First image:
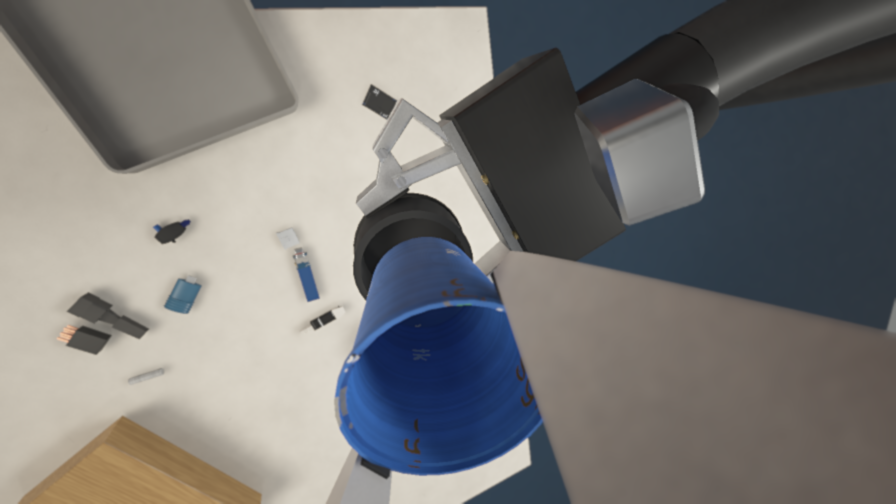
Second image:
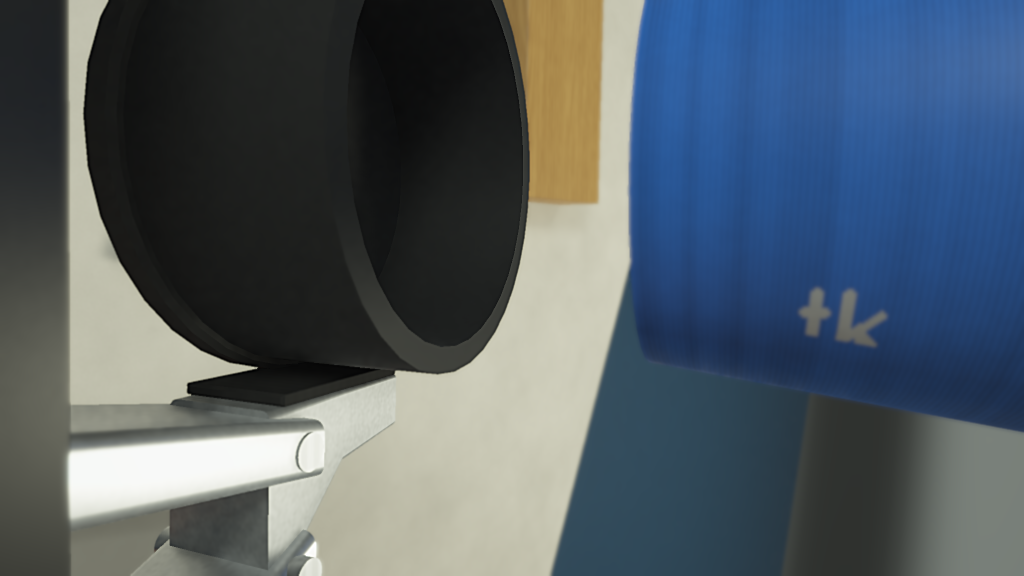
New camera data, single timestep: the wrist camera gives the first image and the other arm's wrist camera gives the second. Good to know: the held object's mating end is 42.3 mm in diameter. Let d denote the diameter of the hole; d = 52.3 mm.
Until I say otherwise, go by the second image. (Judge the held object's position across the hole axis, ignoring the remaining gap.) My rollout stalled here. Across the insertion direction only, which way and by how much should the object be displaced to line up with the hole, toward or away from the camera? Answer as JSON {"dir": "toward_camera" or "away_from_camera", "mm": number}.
{"dir": "away_from_camera", "mm": 5}
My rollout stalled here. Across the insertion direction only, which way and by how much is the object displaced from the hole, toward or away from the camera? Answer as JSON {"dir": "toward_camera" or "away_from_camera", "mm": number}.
{"dir": "toward_camera", "mm": 5}
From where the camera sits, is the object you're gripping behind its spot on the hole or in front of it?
In front
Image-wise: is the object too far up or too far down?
Too far down
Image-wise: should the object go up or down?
Up
